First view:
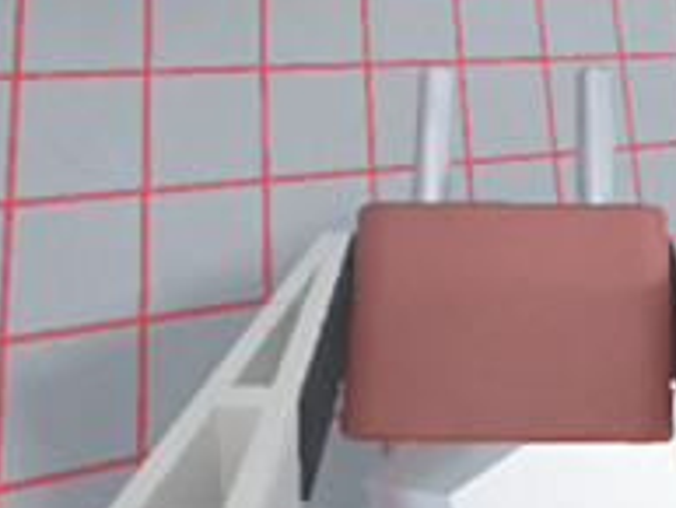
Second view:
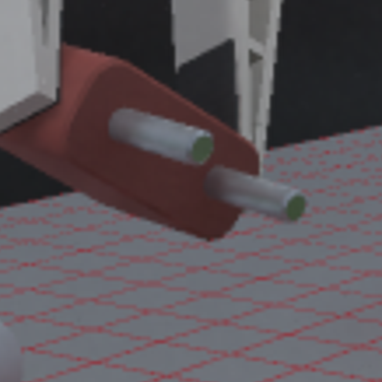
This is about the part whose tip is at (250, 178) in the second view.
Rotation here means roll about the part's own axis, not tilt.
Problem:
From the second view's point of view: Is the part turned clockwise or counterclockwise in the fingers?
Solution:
Clockwise
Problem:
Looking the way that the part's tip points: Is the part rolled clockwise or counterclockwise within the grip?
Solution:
Counterclockwise
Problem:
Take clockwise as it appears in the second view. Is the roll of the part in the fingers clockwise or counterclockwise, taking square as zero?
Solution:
Clockwise
